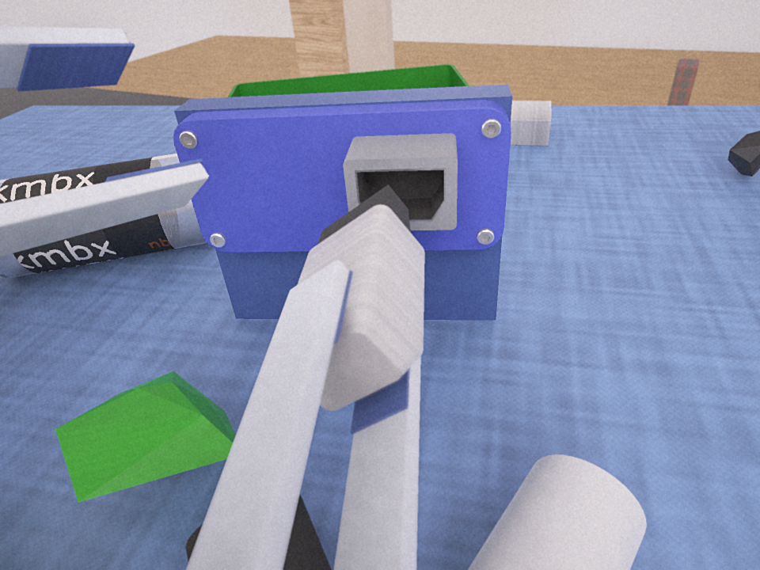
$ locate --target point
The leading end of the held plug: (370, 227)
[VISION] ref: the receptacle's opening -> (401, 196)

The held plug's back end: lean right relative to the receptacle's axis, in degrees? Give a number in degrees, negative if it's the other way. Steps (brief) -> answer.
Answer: Leading end at (370, 227)
50 mm back along its center line: (345, 365)
If it were straight, that would be at (340, 367)
The difference has a component of 4.2 px right
At about 5.65 px/mm, that's 4.2 / 5.65 = 0.7 mm
Its back end leans asin(0.7 / 50) = 1° that way, so its leading end points left
=> 1
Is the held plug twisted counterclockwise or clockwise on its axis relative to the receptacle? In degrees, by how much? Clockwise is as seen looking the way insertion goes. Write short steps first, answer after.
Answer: Across its leading end, its midline runs from (354, 207) to (387, 245)
Matched to the receptacle, that would run from (368, 203) to (373, 249)
So it's rolled about 34° counterclockwise
=> counterclockwise, 34°
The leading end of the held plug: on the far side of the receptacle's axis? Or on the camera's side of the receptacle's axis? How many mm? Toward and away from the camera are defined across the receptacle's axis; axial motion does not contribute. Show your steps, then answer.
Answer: Leading end at (370, 227), receptacle at (401, 196)
Gap along the axis ≈ 9.2 mm
Pushed straight in, it lands at (374, 210)
Its miss has a component of 18.6 px away from the camera
Scale that way ≈ 3.39 px/mm
Offset = 18.6 / 3.39 = 5.5 mm
=> far side, 5.5 mm
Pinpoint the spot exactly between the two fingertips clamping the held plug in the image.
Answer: (357, 317)
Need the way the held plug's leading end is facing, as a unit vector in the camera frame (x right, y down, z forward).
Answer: [0.08, -0.58, 0.81]
